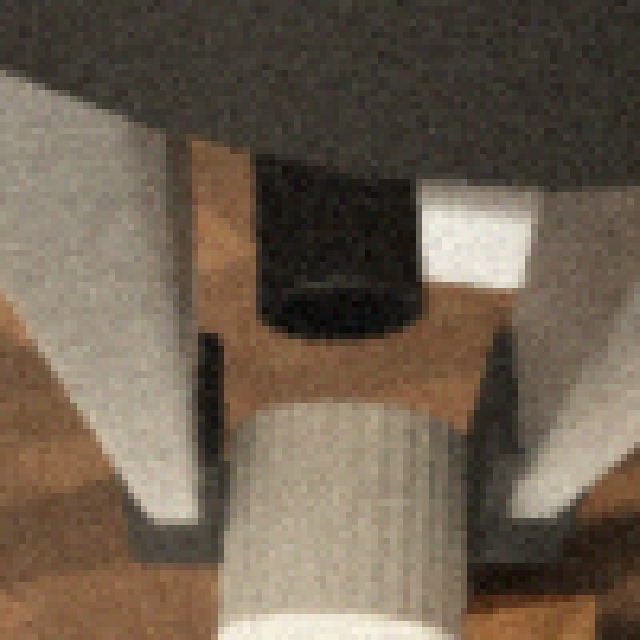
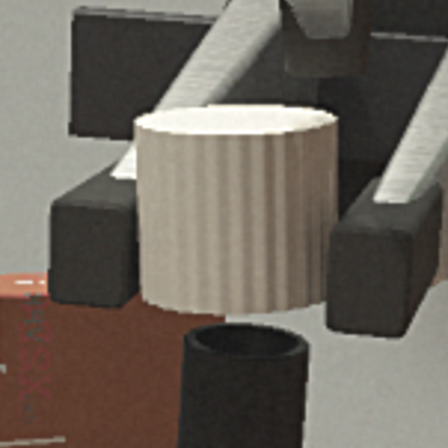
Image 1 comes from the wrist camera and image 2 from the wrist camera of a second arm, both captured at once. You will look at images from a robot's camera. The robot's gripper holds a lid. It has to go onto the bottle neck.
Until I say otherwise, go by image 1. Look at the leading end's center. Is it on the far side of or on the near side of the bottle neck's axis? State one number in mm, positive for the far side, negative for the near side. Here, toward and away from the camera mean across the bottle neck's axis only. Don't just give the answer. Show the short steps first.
Image 1: leading end at (350, 442), bottle neck at (342, 314)
Image 2: leading end at (239, 291), bottle neck at (247, 339)
Let g be the gap along the axis, d the offset away from image 1's camera, and s the offset to the right in image 1
s ≈ 0.1 mm
In image 1 it looks 10.1 mm out along the axis: 0.93 g + 0.36 d = 10.1
In image 2 it looks 4.6 mm out along the axis: 0.96 g - 0.28 d - 0.04 s = 4.6
Solving: g = 7.4 mm, d = 8.9 mm
Final answer: 8.9

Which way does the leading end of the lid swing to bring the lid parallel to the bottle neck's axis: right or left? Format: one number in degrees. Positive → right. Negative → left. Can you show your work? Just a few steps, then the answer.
Leading end at (350, 442)
10 mm back along its center line: (344, 564)
If it were straight, that would be at (356, 564)
The difference has a component of 11.4 px left
At about 12.88 px/mm, that's 11.4 / 12.88 = 0.9 mm
Its rear end leans asin(0.9 / 10) = 5° that way, so its leading end points right
Final answer: -5

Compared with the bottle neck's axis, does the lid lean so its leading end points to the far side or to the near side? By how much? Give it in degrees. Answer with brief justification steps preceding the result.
Leading end at (350, 442)
10 mm back along its center line: (344, 564)
If it were straight, that would be at (356, 564)
The difference has a component of 0.6 px to the near side
At about 3.34 px/mm, that's 0.6 / 3.34 = 0.2 mm
Its rear end leans asin(0.2 / 10) = 1° that way, so its leading end points to the far side
Final answer: Far side, 1°

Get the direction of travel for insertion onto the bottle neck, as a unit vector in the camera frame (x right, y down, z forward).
[-0.02, -0.99, 0.15]

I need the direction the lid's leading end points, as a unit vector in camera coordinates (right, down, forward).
[0.07, -0.99, 0.16]

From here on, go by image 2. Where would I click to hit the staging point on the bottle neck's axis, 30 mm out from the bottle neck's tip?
(267, 42)

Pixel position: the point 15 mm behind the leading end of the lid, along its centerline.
(236, 135)

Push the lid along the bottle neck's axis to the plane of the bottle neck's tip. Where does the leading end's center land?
(234, 365)

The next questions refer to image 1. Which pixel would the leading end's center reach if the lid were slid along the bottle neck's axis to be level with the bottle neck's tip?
(346, 355)

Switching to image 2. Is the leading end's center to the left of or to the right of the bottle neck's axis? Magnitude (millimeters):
Left, 1.1 mm

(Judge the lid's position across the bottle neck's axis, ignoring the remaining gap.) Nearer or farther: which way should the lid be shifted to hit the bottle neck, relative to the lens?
Farther
